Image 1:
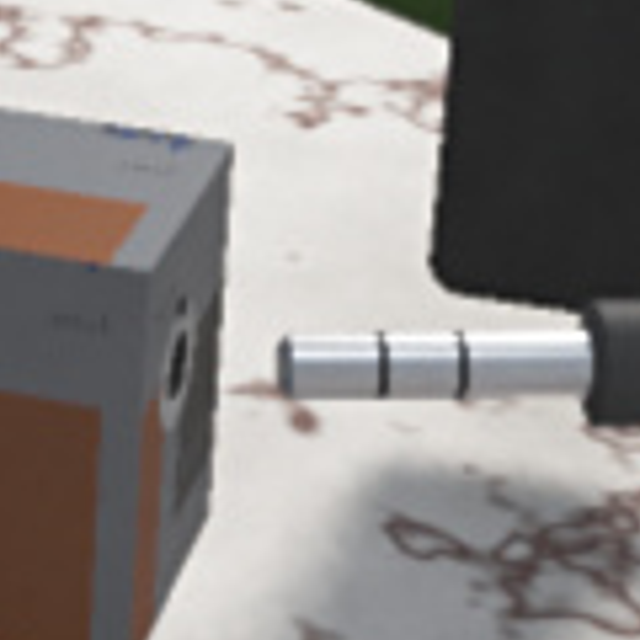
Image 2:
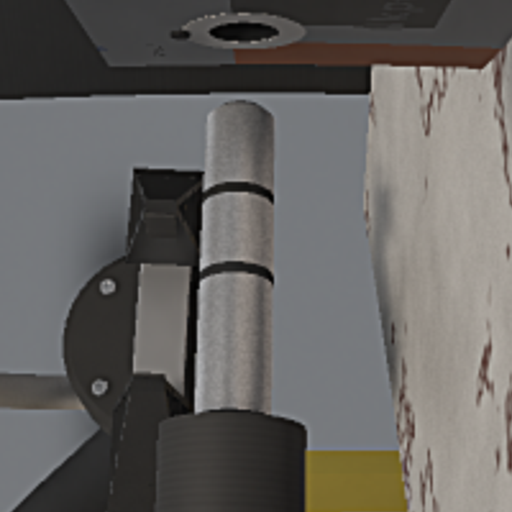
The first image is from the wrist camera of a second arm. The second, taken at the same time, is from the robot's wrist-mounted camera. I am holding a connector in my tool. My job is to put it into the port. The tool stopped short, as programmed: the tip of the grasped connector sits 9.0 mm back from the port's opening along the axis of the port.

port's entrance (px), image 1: (177, 366)
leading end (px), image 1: (278, 366)
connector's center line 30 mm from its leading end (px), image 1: (592, 364)
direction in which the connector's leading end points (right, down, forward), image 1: [-1.00, 0.00, -0.05]
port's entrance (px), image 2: (244, 32)
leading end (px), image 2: (241, 113)
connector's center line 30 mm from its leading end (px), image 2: (232, 429)
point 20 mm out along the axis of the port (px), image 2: (243, 232)
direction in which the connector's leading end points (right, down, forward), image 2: [0.01, -0.95, 0.32]
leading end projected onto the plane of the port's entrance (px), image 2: (241, 22)
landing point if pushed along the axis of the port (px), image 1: (186, 350)

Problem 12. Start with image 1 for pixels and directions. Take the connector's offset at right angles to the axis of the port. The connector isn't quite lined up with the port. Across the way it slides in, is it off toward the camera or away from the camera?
away

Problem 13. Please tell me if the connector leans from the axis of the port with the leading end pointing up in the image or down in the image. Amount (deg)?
down, 10 degrees

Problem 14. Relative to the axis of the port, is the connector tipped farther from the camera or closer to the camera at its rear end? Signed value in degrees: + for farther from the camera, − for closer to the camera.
18
